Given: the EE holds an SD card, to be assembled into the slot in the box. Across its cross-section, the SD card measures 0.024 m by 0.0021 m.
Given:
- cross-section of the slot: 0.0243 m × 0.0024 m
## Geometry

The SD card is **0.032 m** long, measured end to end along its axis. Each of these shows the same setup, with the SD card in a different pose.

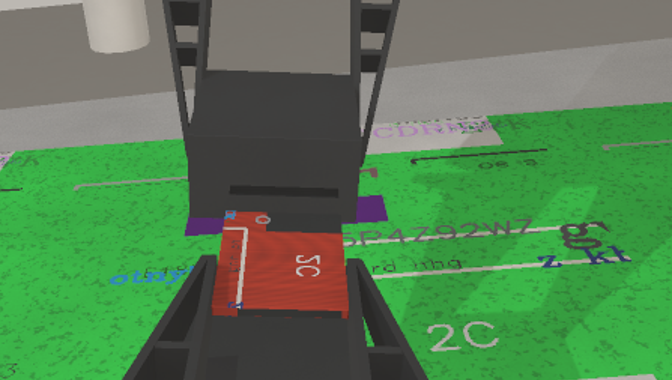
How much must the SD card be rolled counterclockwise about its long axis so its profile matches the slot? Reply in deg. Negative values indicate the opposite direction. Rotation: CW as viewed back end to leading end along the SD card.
0

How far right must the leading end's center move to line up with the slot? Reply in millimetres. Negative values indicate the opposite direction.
0.0

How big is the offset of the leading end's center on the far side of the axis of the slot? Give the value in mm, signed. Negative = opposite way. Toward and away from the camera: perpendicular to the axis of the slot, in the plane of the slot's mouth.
0.0

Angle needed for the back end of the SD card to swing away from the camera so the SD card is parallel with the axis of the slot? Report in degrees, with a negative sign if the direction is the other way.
0

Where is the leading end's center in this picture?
[283, 216]

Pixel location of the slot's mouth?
[284, 191]

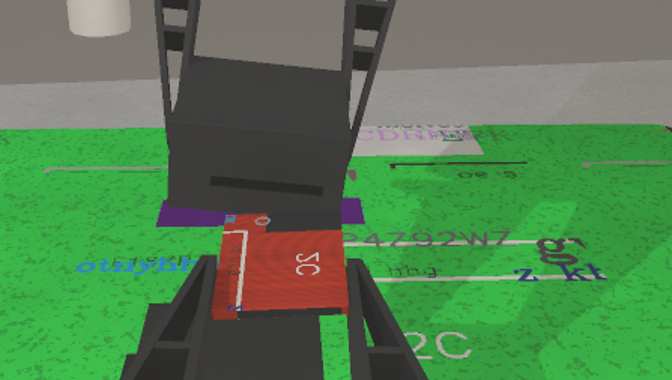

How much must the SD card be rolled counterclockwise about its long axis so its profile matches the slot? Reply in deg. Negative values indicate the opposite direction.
-9

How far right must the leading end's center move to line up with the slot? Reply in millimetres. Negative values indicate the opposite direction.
-3.7

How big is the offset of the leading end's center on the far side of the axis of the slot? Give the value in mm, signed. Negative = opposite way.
3.9

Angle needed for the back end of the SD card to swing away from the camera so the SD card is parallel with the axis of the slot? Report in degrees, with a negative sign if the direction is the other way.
0

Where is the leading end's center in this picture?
[283, 216]

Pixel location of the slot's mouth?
[267, 186]

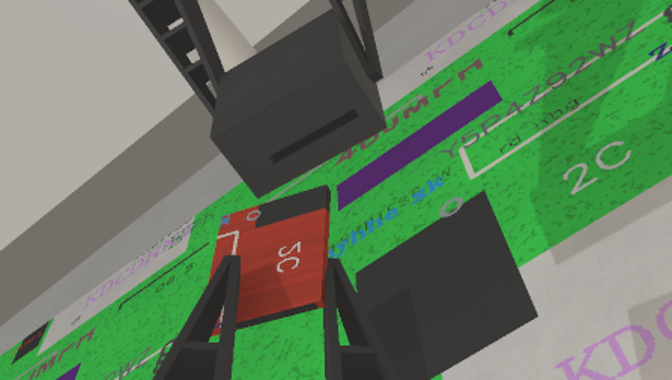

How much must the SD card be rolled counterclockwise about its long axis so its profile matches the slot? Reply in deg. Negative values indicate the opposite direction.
8

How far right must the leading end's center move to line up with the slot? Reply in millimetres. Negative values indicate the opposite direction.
8.8

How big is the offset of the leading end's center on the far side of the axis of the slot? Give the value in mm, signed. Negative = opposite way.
-0.8

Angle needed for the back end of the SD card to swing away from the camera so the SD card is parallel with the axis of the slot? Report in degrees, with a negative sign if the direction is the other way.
-8

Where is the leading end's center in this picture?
[275, 203]

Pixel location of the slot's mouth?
[313, 137]

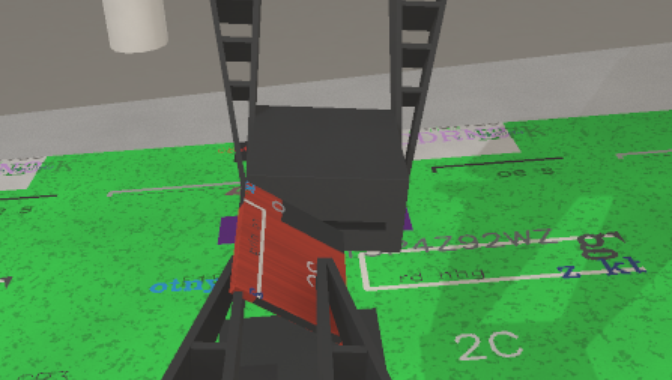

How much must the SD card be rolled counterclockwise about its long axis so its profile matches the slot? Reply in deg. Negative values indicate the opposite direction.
31

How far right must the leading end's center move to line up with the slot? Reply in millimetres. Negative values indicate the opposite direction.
9.4

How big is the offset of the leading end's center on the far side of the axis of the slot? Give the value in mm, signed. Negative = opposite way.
-16.9

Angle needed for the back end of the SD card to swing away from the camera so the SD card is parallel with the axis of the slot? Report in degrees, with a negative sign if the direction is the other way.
-3

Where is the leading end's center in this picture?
[293, 210]

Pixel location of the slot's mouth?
[335, 225]

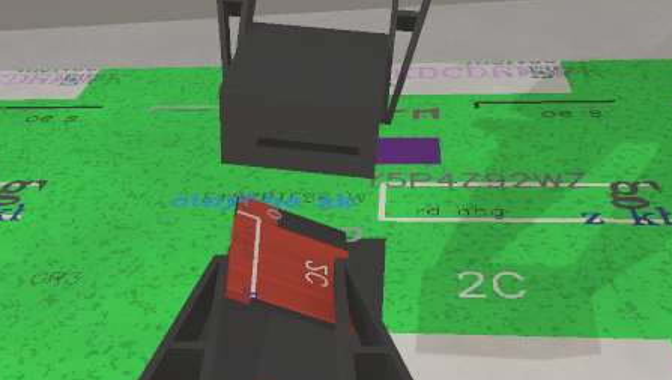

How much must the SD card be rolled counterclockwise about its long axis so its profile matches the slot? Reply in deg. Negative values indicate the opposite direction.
21

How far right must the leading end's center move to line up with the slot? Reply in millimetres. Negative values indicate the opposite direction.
-0.1

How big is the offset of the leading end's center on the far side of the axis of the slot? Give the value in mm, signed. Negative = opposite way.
0.0

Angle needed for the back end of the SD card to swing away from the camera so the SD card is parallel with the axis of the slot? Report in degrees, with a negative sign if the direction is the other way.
8

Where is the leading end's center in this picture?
[291, 216]

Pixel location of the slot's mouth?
[307, 146]

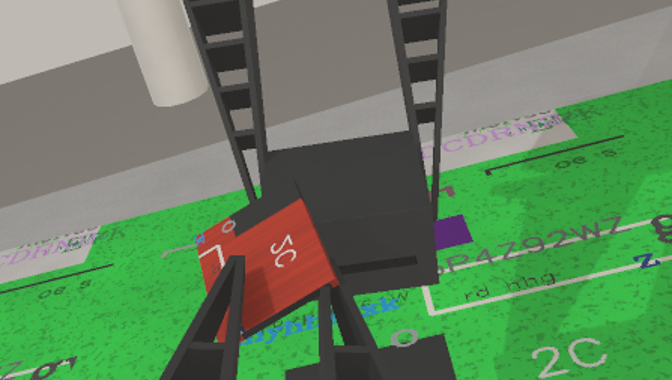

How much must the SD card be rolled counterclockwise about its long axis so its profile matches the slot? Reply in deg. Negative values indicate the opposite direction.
-20

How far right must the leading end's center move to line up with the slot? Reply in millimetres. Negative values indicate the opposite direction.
25.1

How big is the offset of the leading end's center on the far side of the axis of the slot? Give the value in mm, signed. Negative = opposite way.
-17.4

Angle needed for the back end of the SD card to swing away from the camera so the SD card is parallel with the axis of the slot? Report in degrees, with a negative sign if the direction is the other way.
-6

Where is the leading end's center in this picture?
[245, 210]

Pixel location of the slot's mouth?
[363, 267]
